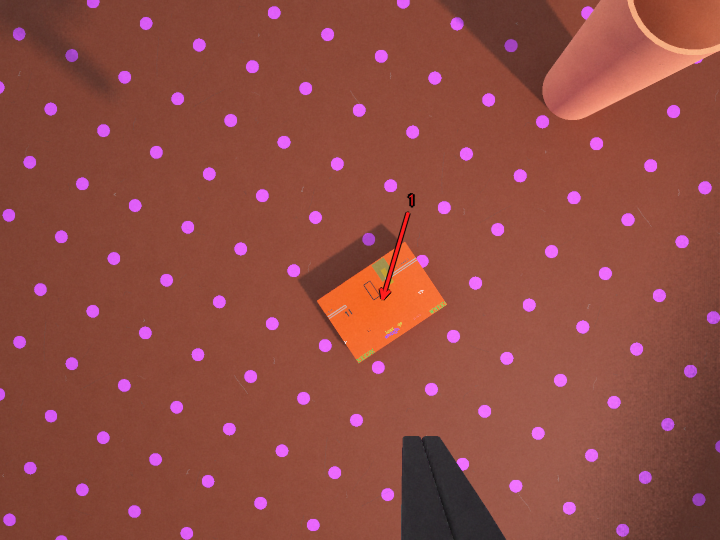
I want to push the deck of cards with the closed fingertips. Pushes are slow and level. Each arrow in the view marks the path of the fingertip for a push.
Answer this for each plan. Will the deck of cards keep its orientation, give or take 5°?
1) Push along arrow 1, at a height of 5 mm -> No
